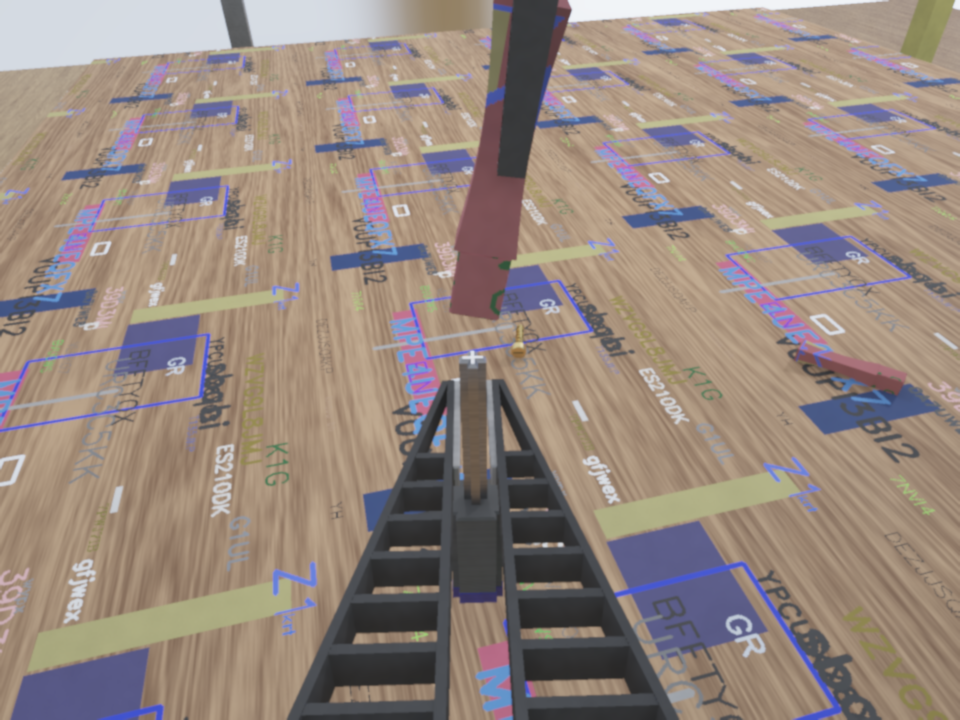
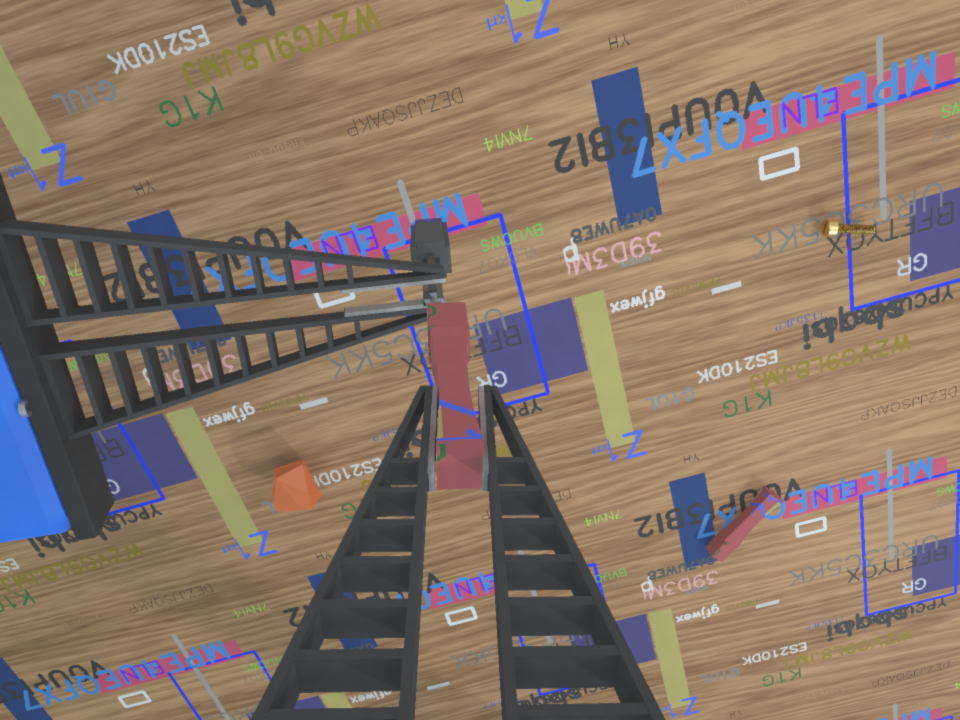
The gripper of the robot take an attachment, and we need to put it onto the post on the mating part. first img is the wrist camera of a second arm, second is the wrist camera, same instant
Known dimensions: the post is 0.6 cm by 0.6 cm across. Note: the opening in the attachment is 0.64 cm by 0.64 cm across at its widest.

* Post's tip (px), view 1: [472, 357]
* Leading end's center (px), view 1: [474, 304]
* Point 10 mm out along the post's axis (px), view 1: [471, 318]
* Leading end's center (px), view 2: [446, 318]
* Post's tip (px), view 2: [433, 303]
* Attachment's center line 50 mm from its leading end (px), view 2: [457, 440]
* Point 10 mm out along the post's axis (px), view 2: [434, 315]
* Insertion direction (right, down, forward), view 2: [-0.08, -0.41, 0.91]
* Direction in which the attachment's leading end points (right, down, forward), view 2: [-0.09, -0.56, 0.82]
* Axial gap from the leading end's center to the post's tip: 11.4 mm
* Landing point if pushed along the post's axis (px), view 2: [445, 304]
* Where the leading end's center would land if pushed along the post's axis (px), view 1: [475, 348]

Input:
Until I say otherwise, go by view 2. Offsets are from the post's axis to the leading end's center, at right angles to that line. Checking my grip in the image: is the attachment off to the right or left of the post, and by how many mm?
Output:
Right, 3.3 mm

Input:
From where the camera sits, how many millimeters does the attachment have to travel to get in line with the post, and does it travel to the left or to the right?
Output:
3.3 mm, to the left

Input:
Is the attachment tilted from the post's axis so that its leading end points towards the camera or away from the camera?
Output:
Towards

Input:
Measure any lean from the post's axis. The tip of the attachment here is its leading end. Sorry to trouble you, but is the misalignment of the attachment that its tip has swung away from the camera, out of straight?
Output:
No

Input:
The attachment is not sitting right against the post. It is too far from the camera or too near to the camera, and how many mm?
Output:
Too far from the camera, by 0.7 mm.

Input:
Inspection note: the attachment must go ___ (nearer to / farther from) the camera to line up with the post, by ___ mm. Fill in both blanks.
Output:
Nearer to, 0.7 mm

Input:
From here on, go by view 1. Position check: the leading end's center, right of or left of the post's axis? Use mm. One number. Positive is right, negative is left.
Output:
0.7

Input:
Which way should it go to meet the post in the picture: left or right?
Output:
Left
